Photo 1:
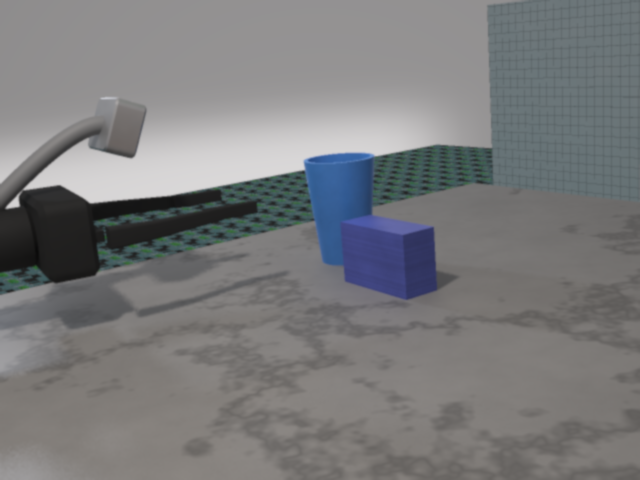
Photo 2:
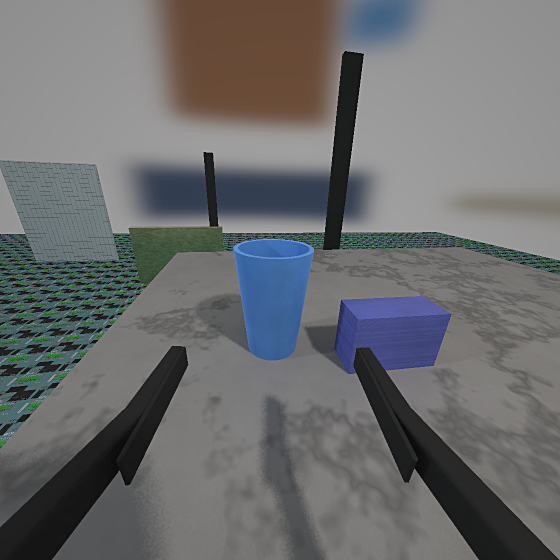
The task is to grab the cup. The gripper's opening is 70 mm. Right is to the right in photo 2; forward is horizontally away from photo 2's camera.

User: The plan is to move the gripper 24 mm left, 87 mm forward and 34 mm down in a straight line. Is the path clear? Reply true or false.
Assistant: false
